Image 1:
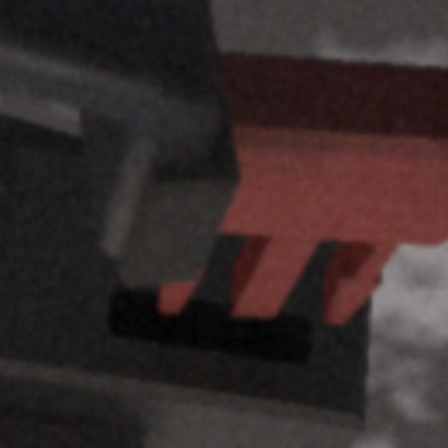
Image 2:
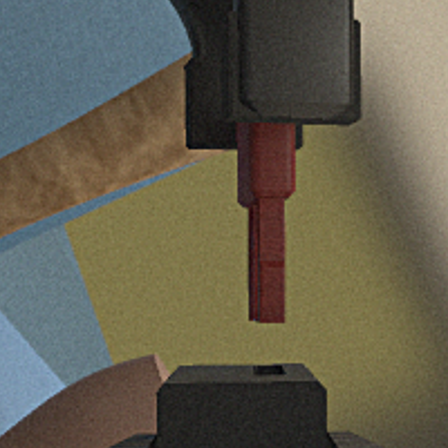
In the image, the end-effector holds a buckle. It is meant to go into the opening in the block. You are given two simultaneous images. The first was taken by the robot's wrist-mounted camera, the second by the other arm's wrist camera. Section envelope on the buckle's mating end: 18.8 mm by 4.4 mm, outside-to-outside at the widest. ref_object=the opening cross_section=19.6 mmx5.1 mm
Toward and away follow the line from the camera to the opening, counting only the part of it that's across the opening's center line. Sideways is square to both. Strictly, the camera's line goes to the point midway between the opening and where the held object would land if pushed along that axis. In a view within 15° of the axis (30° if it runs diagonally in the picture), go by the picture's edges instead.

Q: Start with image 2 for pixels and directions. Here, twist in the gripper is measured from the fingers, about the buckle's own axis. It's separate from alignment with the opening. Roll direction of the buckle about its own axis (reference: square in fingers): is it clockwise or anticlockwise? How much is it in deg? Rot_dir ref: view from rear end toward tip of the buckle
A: Clockwise, 9°
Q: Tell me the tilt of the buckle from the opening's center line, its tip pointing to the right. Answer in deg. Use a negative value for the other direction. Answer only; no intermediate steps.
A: 0
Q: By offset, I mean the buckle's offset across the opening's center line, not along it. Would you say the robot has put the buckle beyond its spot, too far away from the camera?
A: Yes
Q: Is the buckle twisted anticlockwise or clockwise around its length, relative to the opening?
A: Anticlockwise
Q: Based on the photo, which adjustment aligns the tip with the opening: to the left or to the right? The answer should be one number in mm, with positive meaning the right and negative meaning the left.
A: 0.4
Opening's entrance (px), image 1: x=210, y=326
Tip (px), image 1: x=251, y=295
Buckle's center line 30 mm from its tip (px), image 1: x=335, y=138
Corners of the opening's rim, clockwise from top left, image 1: x=112, y=286, x=313, y=317, x=310, y=367, x=106, y=335
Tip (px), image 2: x=266, y=321
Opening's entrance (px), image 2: x=269, y=370
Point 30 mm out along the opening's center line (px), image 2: x=267, y=189
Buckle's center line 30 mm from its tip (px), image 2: x=264, y=141
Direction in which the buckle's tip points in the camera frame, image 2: [0.01, 1.00, 0.09]
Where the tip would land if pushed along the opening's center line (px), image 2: x=267, y=369
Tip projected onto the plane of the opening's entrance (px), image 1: x=234, y=327
